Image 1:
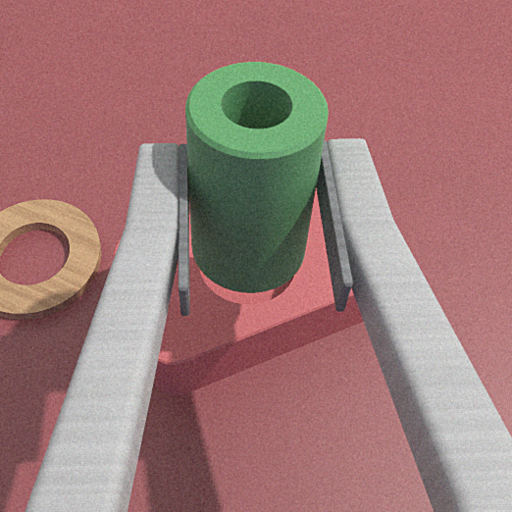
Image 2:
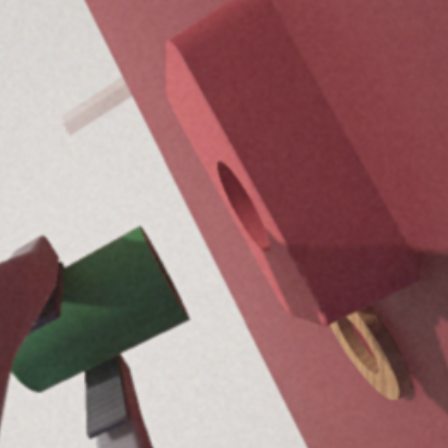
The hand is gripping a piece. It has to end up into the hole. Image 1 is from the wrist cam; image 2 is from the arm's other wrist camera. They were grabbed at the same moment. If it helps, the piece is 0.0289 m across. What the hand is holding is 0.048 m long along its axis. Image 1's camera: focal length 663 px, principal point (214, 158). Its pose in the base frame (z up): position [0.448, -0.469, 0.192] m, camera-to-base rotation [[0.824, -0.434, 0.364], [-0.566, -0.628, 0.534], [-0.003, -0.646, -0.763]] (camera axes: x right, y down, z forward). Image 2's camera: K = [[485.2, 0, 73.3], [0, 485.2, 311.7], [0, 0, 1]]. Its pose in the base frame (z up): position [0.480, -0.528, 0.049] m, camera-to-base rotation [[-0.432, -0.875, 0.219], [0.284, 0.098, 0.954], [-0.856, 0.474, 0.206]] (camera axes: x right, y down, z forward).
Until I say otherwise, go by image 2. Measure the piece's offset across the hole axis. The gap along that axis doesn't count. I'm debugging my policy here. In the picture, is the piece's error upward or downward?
Downward
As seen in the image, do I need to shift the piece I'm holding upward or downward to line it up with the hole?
upward
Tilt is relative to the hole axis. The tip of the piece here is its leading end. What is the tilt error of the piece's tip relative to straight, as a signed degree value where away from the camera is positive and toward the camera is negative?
-3°
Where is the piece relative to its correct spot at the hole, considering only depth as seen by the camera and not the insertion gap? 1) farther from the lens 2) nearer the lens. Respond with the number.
2
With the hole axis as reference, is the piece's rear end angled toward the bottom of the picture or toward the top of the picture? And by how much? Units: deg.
1° up
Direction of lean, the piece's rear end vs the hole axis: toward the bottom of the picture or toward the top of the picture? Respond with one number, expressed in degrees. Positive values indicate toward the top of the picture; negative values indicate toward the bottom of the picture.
1
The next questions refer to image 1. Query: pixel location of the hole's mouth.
(247, 260)
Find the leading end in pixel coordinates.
(248, 243)
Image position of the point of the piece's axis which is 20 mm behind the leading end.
(251, 192)
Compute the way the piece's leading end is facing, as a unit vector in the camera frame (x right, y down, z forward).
[0.00, 0.69, 0.73]
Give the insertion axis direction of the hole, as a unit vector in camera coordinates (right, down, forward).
[0.00, 0.65, 0.76]
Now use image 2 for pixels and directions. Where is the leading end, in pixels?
(165, 272)
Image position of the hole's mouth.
(242, 207)
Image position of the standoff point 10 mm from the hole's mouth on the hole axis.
(210, 225)
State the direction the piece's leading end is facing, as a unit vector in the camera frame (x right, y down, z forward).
[0.86, -0.45, -0.25]
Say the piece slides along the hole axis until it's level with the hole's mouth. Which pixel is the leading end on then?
(259, 221)
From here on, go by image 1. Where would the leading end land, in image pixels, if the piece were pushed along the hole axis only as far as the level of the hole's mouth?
(245, 296)
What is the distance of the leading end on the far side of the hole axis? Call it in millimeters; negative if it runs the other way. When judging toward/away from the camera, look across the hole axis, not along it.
-12.0
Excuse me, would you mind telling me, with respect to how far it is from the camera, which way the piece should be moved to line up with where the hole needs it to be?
Farther from the camera
